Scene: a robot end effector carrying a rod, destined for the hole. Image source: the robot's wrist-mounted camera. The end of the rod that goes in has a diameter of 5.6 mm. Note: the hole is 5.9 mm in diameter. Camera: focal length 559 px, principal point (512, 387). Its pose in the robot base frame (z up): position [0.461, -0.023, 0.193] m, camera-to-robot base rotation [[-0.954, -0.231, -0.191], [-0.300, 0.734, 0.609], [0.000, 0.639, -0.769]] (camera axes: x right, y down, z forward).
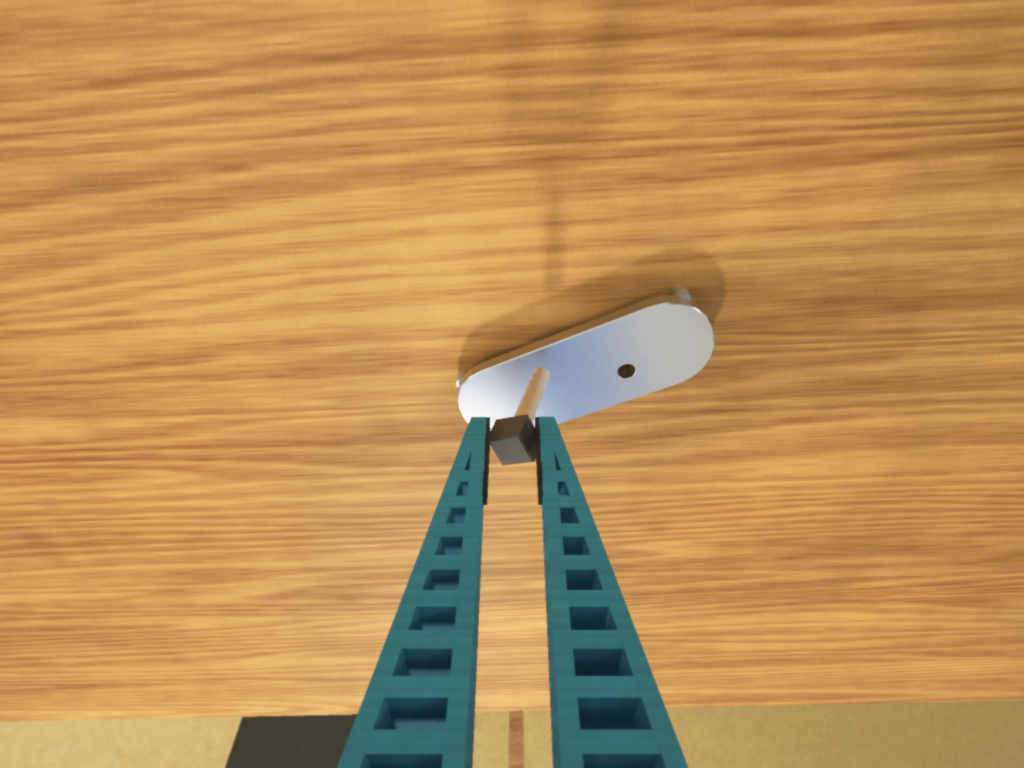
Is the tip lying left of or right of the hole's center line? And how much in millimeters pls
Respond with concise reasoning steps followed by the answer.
Tip at (541, 374), hole at (626, 371)
Gap along the axis ≈ 6.5 mm
Pushed straight in, it lands at (540, 361)
Its miss has a component of 83.3 px left
Scale that way ≈ 3.1 px/mm
Offset = 83.3 / 3.1 = 26.9 mm
So: left, 26.9 mm
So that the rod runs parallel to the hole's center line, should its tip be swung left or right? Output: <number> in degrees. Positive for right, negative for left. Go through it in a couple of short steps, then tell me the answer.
Tip at (541, 374)
30 mm back along its center line: (514, 440)
If it were straight, that would be at (545, 442)
The difference has a component of 30.2 px left
At about 3.63 px/mm, that's 30.2 / 3.63 = 8.3 mm
Its tail end leans asin(8.3 / 30) = 16° that way, so its tip points right
So: -16
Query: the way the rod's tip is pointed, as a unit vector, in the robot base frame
[-0.26, -0.10, -0.96]
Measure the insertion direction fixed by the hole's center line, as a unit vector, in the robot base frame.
[0.00, 0.00, -1.00]
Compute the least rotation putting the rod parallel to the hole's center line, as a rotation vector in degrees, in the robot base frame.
[6, -15, 0]
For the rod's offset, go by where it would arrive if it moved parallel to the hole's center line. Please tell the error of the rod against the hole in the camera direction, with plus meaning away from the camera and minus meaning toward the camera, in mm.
-9.8 mm
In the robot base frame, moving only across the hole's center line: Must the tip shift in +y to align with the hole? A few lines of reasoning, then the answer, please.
Move right ≈ 26.9 mm, along [-0.87, -0.49, 0.00]
Move away from the camera ≈ 9.8 mm, along [-0.49, 0.87, 0.00]
y: 26.9 × -0.49 + 9.8 × 0.87 = -4.7 mm
So: no
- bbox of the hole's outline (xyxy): [617, 364, 635, 378]
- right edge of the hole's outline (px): (635, 370)
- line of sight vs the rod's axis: 41°
